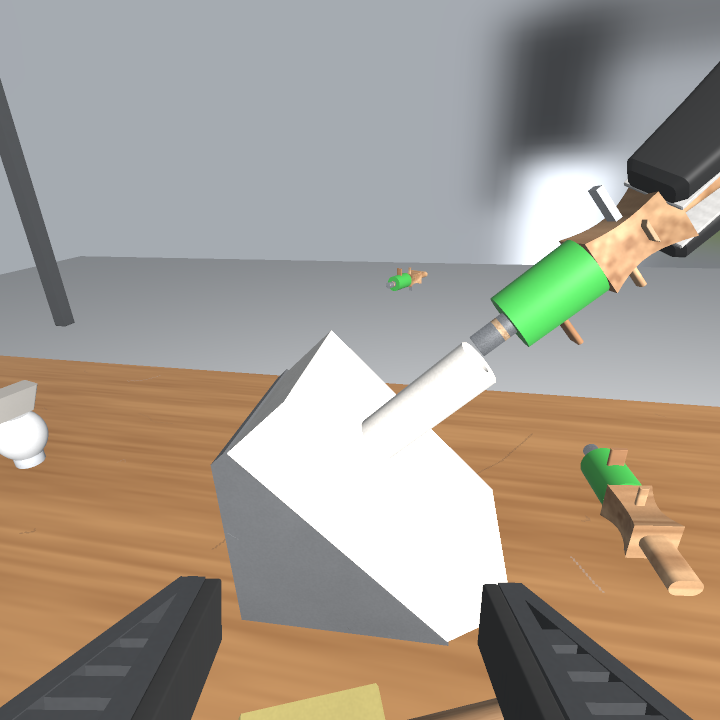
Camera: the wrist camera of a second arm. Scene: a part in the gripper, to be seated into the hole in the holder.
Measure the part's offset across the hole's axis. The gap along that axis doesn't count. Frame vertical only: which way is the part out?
Toward the top

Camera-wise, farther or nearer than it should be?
Farther

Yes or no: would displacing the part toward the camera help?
Yes

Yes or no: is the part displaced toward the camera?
No

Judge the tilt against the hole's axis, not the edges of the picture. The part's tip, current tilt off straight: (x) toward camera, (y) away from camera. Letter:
x

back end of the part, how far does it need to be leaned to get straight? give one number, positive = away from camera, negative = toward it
-10°
